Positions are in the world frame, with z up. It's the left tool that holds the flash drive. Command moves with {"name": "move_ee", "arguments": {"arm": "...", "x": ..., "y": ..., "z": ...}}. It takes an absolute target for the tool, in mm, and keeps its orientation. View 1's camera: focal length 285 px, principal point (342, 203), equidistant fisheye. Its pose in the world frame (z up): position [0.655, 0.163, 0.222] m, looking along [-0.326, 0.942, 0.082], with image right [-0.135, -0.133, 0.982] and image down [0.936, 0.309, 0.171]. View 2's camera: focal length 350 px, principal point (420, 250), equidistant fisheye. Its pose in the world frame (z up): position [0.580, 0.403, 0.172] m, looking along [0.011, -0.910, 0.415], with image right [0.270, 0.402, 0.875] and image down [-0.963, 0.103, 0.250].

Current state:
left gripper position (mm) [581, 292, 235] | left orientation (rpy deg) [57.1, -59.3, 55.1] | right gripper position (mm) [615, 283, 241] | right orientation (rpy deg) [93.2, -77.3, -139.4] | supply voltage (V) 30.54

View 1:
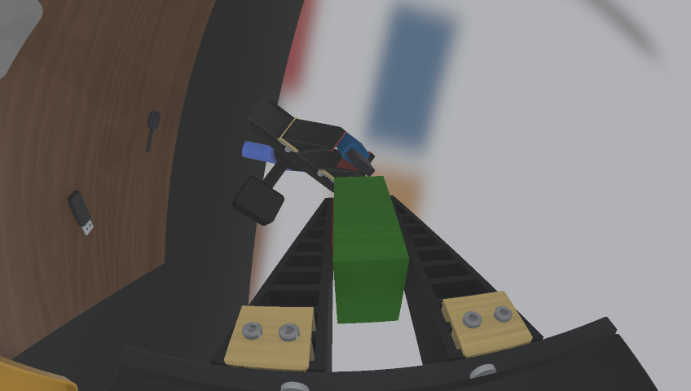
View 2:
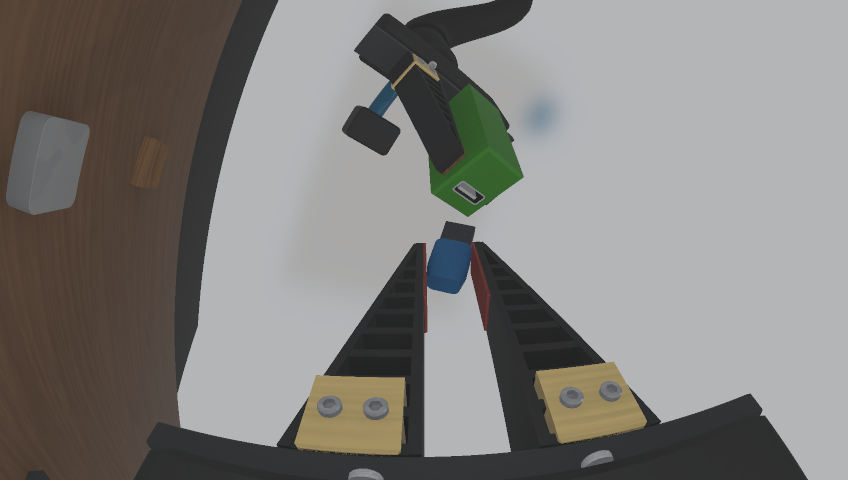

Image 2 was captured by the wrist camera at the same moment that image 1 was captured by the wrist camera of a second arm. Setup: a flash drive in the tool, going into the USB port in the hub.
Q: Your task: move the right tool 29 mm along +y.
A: {"name": "move_ee", "arguments": {"arm": "right", "x": 615, "y": 312, "z": 241}}
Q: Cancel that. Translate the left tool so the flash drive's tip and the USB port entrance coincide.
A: {"name": "move_ee", "arguments": {"arm": "left", "x": 595, "y": 293, "z": 234}}
